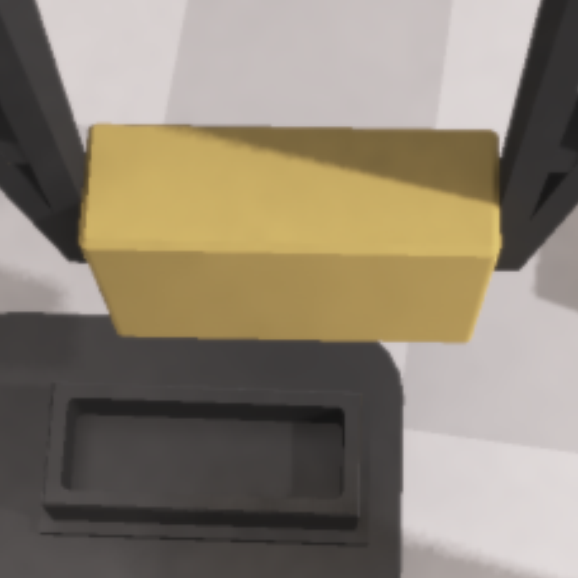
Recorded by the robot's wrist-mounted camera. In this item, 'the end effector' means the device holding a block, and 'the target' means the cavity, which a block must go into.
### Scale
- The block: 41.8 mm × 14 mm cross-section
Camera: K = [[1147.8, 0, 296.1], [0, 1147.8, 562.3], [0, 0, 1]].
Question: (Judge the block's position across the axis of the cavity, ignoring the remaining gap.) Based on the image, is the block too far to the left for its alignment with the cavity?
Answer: No

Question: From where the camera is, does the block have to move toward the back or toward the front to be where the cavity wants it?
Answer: front

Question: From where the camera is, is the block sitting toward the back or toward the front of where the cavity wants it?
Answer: back

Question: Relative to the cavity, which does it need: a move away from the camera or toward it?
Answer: toward

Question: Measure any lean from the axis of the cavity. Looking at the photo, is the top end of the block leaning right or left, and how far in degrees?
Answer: Left, 2°

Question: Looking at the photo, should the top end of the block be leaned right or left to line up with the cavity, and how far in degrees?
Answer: Right, 2°

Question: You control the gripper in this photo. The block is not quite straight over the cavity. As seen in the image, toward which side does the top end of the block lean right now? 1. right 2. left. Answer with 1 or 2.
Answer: 2
